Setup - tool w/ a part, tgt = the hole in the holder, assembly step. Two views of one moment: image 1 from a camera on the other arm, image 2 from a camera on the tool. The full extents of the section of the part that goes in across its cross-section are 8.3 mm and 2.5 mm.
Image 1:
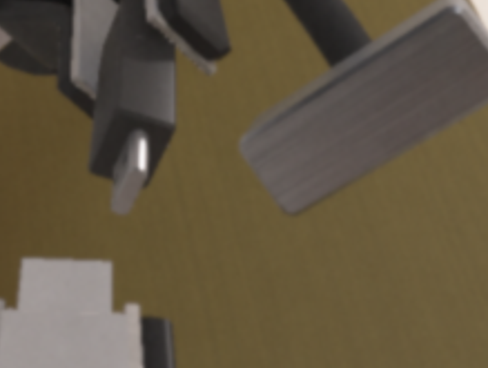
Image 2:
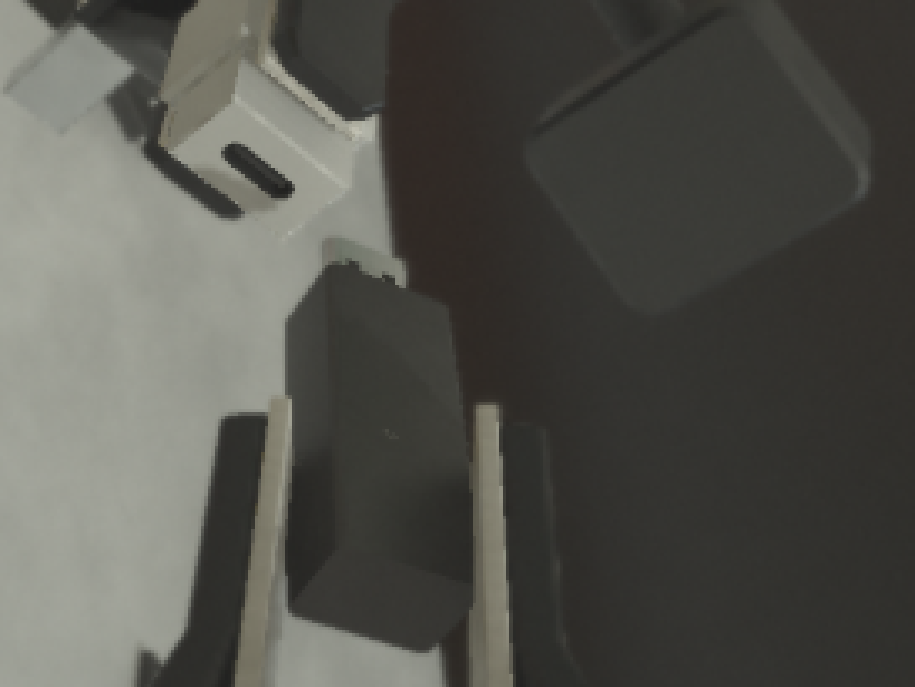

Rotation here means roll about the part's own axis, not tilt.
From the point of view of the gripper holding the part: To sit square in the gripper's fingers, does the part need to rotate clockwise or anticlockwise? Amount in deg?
29° anticlockwise
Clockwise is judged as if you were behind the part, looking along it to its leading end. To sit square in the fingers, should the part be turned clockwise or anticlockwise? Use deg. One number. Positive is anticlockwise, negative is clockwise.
29
